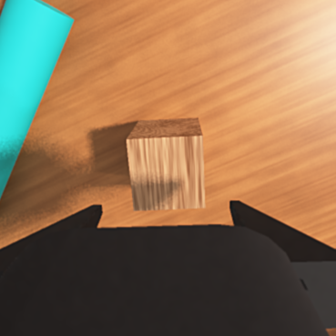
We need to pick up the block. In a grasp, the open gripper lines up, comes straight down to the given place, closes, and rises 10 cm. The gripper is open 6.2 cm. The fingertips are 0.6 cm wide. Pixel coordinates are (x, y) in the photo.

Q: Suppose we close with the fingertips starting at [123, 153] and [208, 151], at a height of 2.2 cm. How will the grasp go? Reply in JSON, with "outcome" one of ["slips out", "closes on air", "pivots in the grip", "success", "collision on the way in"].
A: {"outcome": "success"}
